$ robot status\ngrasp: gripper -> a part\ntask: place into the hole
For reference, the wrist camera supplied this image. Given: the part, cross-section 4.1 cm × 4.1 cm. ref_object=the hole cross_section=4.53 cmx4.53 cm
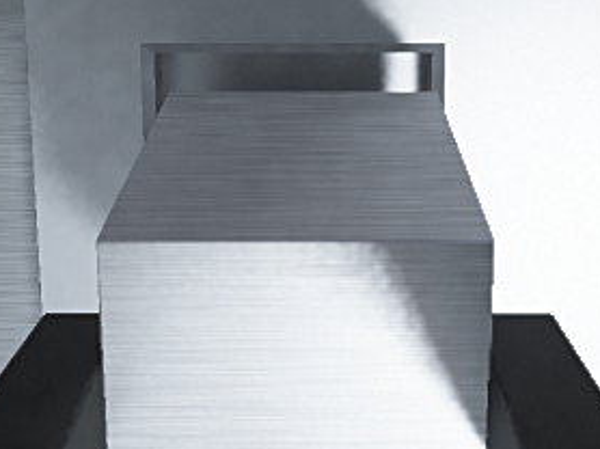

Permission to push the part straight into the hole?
No. Move the part 0.19 cm to the left. Then guide it straight in.
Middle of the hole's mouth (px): [293, 189]
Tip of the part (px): [303, 218]
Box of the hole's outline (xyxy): [152, 55, 433, 316]
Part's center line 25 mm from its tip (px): [301, 275]
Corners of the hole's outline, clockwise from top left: [152, 55], [433, 55], [427, 316], [161, 316]
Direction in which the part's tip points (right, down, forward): [0.00, -0.26, 0.97]
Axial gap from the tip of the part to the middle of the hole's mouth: 1.16 cm
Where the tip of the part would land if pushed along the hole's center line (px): [304, 196]
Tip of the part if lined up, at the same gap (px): [292, 211]
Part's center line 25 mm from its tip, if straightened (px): [301, 275]
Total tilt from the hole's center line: 0°
